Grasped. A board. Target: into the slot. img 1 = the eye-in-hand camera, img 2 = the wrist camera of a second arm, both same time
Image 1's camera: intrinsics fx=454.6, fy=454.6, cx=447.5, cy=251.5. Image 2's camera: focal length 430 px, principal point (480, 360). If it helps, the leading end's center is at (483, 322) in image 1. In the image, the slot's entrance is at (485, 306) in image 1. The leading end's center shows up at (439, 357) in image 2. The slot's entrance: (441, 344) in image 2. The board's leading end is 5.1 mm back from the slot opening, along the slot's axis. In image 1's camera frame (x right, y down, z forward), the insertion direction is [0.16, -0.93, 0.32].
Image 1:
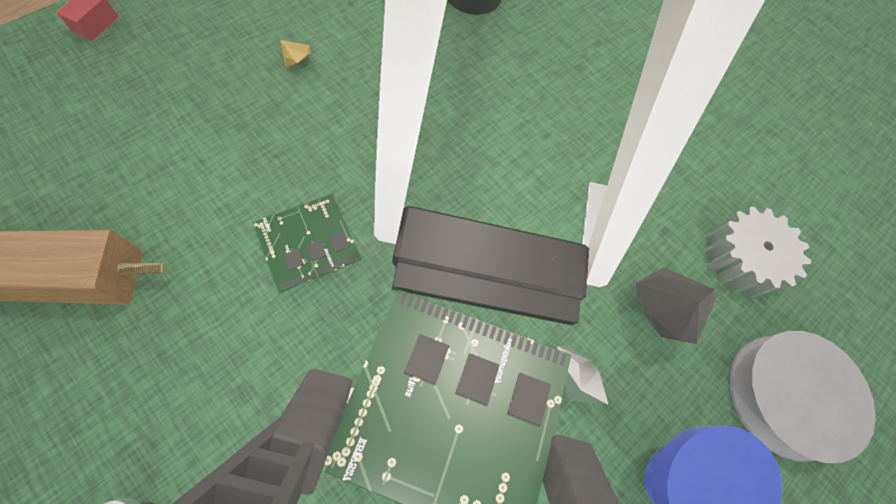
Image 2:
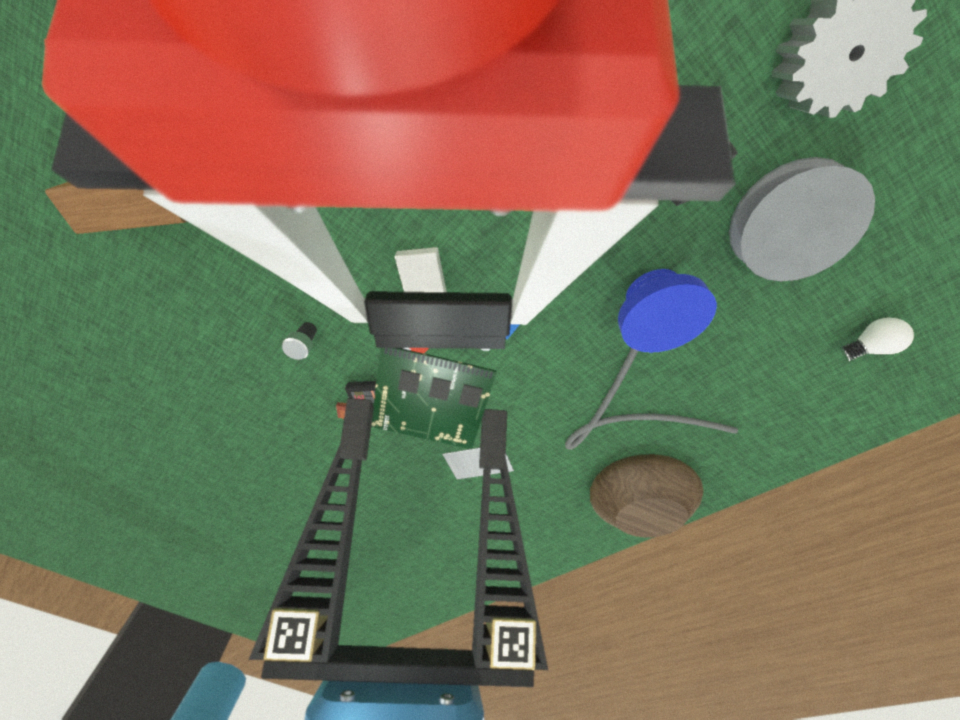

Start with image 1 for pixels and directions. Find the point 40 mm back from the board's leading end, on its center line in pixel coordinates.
(432, 474)

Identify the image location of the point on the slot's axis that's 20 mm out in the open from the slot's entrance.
(475, 378)

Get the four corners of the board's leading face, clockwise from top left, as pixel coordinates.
(400, 289), (569, 353), (567, 355), (400, 291)

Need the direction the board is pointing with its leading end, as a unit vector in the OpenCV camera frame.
[0.34, -0.83, 0.45]

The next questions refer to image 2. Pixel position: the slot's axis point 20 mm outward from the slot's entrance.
(442, 378)

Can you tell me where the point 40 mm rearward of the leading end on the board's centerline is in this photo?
(424, 425)

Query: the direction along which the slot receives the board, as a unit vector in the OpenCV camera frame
[0.02, -0.75, -0.66]

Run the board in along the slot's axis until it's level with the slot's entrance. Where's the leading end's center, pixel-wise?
(439, 348)

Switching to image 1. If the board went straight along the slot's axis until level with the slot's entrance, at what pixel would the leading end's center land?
(486, 304)

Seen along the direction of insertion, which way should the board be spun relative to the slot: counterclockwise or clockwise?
It should be spun clockwise.

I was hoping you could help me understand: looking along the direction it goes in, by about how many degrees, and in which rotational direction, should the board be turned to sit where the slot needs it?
5.8° clockwise

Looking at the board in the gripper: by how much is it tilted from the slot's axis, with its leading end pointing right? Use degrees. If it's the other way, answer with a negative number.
10.2

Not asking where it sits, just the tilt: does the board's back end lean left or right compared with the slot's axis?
left

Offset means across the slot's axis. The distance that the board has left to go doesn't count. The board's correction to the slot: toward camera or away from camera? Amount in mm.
Away from camera, 3 mm.

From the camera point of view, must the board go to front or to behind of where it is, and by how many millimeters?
To behind, 3 mm

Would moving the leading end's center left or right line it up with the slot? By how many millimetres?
0 mm

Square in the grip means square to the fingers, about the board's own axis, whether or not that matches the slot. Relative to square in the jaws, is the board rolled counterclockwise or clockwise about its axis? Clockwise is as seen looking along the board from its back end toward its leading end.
counterclockwise

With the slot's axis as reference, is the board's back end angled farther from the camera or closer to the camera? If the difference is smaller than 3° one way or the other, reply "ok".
closer

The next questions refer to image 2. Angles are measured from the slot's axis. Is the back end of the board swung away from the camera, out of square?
No

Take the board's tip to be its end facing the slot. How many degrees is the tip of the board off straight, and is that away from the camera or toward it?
6.0°, away from the camera
